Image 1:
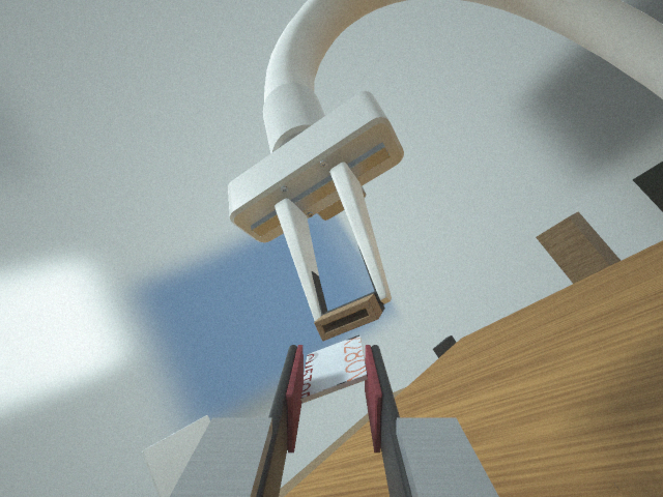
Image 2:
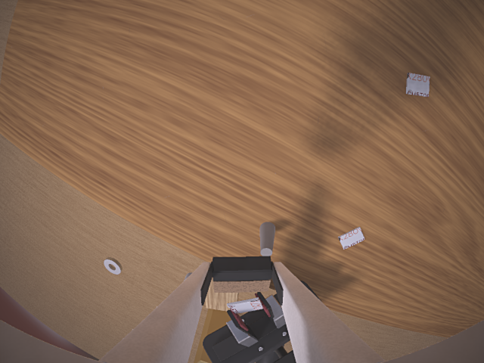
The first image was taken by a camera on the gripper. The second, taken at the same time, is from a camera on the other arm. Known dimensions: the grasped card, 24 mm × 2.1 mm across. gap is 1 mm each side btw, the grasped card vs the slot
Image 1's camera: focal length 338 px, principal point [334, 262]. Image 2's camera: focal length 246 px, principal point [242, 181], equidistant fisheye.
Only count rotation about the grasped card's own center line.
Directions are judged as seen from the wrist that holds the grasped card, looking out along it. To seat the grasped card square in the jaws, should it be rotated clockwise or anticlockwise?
clockwise
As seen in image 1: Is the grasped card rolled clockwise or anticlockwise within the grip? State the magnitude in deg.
anticlockwise, 22 degrees
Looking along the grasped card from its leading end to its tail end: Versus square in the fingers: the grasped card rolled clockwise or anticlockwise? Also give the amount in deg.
clockwise, 22 degrees
